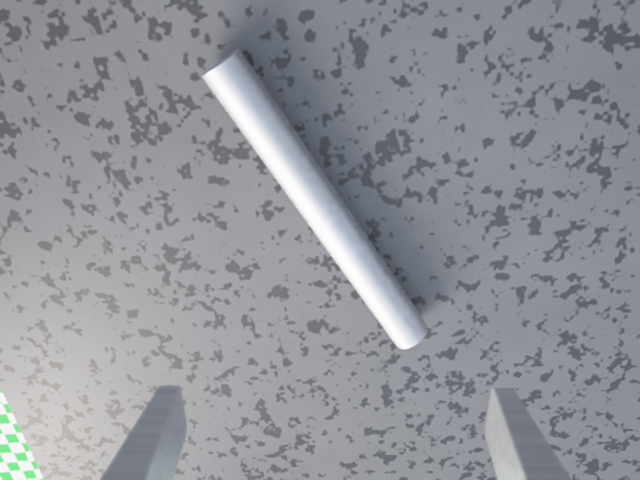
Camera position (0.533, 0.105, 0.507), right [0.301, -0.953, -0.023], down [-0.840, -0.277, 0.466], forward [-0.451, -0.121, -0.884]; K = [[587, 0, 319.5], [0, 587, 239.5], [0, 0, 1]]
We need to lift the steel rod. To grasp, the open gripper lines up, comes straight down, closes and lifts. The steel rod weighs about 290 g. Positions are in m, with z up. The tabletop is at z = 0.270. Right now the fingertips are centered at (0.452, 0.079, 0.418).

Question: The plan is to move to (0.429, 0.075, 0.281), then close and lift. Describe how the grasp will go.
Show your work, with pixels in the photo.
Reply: Open fingertips: (254, 217) and (398, 217)
Their height above the table: 0.011 m
Way in: clear.
The fingers overlap it by 0.006 m from their tips.
They meet a corner or a slope.
That's too steep for friction to hold.
Answer: It slips out of the fingers as they lift.
